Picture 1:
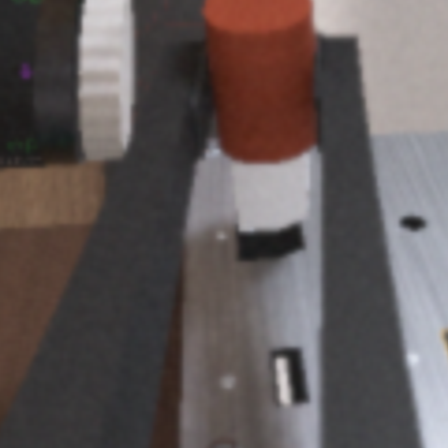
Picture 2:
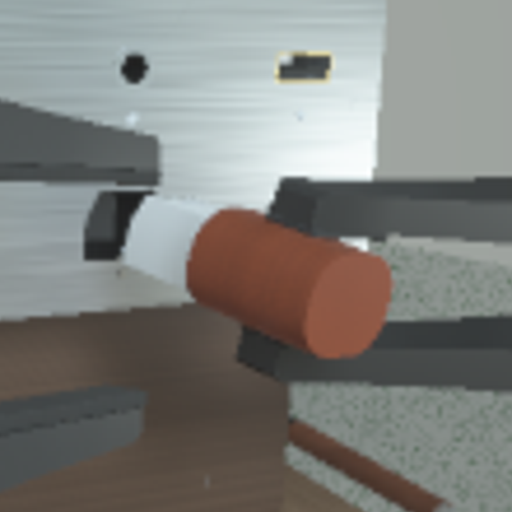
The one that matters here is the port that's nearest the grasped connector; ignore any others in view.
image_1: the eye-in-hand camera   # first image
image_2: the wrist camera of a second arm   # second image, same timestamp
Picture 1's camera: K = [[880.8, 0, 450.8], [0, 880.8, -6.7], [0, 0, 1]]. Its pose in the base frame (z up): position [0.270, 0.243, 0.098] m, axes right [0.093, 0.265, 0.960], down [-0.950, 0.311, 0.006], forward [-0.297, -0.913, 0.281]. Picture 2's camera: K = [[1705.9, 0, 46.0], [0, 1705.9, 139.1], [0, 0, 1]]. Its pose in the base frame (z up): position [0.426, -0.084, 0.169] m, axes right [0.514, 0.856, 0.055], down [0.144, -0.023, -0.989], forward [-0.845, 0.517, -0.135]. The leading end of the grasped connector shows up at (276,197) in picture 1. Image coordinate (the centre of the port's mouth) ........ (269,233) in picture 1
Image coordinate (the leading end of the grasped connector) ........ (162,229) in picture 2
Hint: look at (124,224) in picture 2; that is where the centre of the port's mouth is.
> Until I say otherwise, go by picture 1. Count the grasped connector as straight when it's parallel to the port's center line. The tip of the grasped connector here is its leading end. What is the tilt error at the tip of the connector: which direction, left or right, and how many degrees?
Right, 5.3°
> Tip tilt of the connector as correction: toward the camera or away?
As correction, the tip should be tilted 10.7° toward the camera.
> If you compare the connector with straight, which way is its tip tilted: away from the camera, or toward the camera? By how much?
Away from the camera, 10.7 degrees
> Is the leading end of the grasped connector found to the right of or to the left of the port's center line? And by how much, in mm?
right, 1.0 mm
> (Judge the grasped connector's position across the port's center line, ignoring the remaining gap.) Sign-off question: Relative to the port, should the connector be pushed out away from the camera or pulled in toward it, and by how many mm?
Out away from the camera, 1.9 mm
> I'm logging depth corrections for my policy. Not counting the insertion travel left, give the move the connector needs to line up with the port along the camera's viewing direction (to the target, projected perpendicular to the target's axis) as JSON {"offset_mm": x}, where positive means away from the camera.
{"offset_mm": 1.9}
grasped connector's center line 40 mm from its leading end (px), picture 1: (260,17)
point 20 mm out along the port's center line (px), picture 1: (272,141)
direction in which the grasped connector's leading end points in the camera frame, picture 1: [-0.03, 0.88, 0.48]
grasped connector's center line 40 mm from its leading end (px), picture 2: (333,299)
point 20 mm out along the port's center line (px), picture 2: (188,246)
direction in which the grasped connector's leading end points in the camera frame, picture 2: [-0.65, -0.25, 0.72]
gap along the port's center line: 9.0 mm
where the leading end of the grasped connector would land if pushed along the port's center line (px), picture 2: (134,220)
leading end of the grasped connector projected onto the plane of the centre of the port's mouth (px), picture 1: (274,238)
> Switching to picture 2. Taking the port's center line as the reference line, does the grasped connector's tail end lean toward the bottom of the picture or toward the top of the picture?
down
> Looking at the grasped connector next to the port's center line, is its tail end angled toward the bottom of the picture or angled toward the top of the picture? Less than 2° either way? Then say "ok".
down
